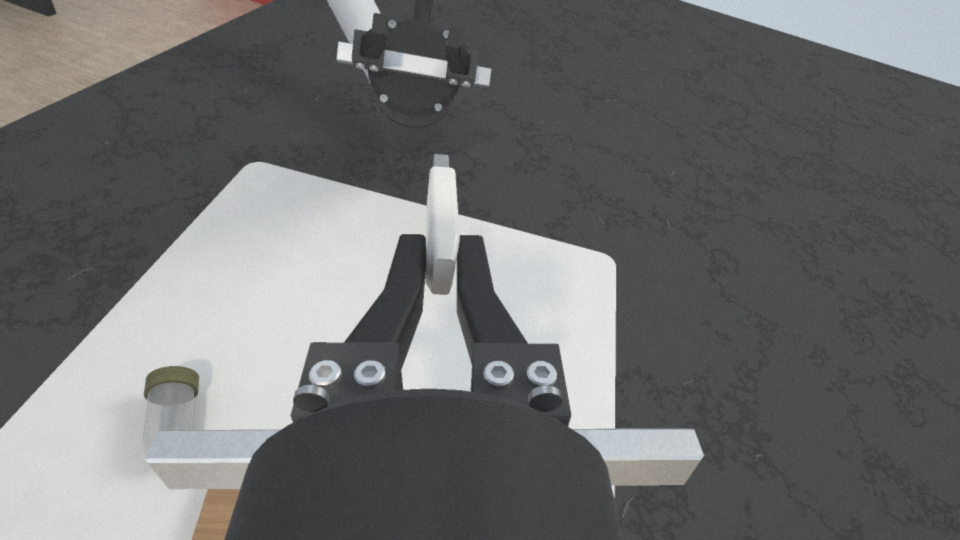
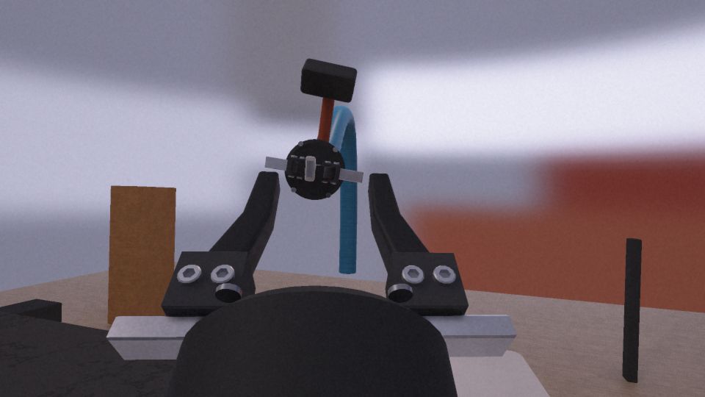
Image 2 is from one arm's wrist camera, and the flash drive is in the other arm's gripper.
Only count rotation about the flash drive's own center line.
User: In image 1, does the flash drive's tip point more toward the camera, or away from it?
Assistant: away
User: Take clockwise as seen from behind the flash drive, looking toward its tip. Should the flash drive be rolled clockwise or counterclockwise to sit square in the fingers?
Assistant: counterclockwise
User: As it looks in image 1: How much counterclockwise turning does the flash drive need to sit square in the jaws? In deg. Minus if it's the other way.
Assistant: 5.9
